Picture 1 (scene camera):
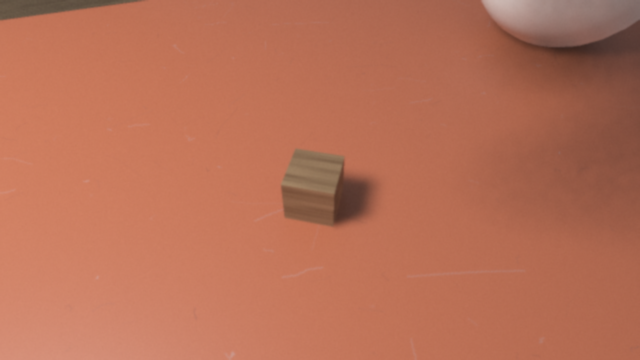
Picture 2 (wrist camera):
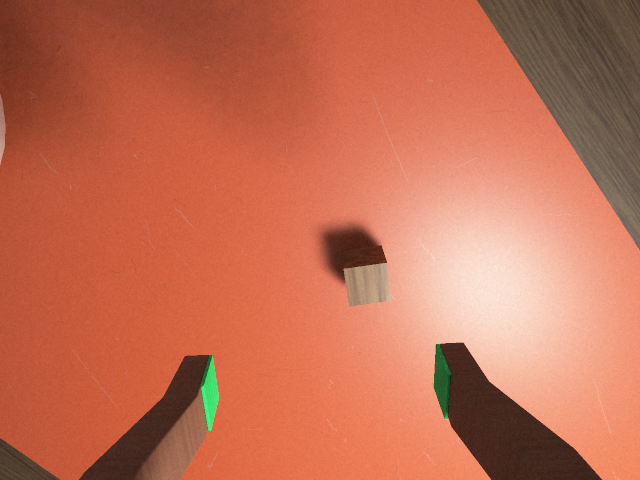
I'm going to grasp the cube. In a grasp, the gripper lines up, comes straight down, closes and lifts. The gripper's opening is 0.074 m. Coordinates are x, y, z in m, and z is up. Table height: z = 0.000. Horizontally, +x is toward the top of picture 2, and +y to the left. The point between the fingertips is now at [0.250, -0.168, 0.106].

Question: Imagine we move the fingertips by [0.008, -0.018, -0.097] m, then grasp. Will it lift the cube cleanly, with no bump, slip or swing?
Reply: No.

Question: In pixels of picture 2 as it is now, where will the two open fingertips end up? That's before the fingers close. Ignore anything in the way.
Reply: [282, 241] and [428, 234]

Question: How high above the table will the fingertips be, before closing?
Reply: 0.009 m

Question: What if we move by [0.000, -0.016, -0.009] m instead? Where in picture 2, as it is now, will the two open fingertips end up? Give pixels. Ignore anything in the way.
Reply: [266, 358] and [474, 348]

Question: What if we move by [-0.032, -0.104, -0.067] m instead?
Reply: [458, 340] and [611, 333]
